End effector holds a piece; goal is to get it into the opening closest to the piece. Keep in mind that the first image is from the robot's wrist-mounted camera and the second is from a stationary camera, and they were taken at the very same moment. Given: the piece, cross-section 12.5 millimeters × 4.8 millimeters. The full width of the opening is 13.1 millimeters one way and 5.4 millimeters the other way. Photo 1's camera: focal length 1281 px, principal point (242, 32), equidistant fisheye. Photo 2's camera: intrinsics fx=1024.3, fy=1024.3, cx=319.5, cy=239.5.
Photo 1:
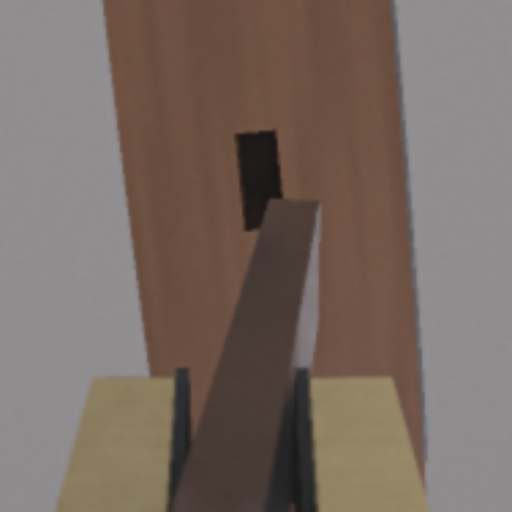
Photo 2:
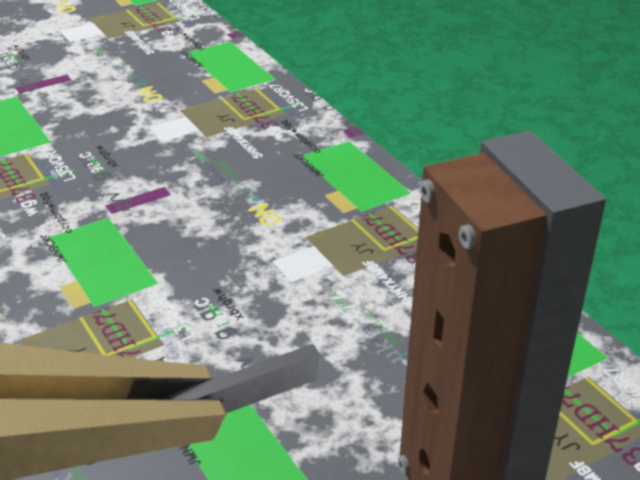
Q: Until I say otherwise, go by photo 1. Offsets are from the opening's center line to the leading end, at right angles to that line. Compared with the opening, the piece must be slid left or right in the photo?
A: Left

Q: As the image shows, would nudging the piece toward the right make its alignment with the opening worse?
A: Yes

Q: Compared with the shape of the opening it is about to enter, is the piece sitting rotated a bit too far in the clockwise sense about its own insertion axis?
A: Yes

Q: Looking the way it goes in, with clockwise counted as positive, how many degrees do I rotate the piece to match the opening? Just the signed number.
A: -5.8

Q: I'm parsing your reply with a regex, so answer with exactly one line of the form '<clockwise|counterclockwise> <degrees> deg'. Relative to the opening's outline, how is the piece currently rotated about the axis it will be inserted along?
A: clockwise 5.8 deg

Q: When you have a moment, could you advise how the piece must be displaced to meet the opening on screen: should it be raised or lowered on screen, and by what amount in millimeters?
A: Lowered, 3.1 mm

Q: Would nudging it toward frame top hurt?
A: Yes

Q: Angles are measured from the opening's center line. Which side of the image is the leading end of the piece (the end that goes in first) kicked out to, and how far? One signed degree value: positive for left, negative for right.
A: -5.4°

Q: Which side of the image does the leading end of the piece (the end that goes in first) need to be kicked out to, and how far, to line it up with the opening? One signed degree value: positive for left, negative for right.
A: 5.4°
